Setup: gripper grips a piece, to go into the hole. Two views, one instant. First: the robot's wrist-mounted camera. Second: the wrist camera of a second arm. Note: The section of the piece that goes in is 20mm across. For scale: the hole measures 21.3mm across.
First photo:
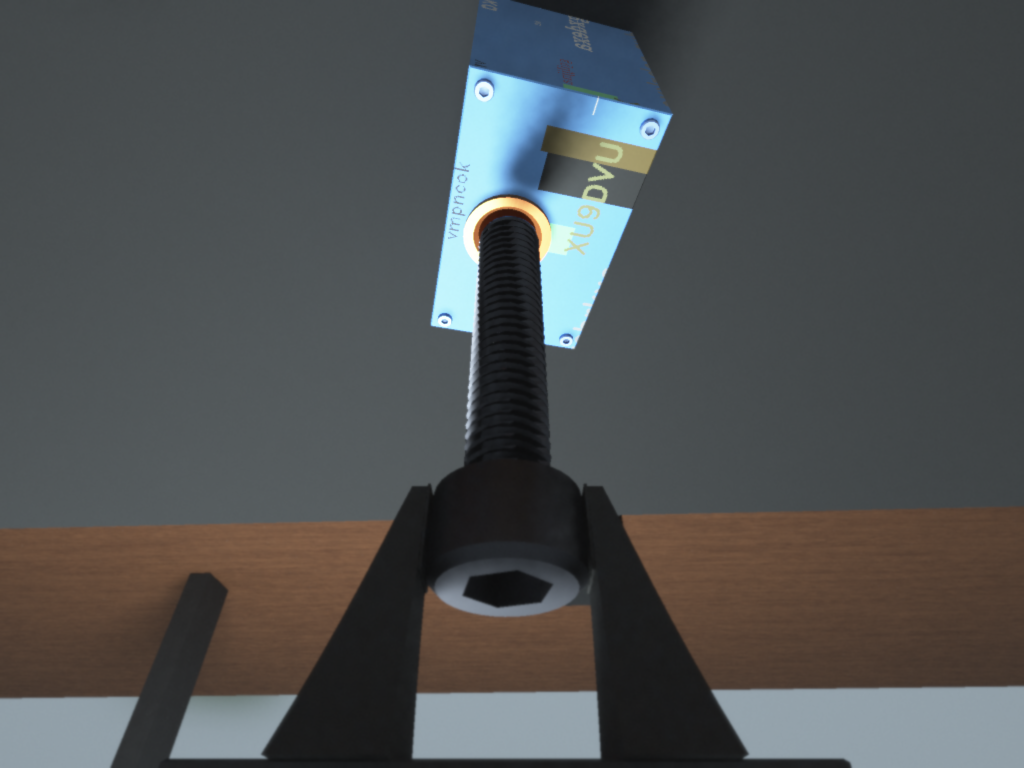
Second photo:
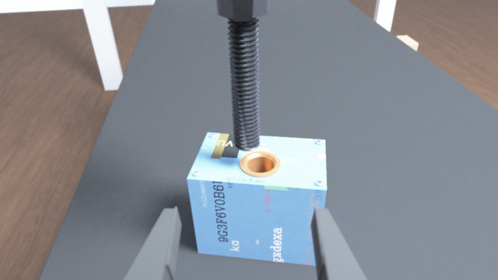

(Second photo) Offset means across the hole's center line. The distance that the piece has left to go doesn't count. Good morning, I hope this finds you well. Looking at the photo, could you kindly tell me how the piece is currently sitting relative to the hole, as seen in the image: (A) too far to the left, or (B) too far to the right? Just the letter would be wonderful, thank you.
A
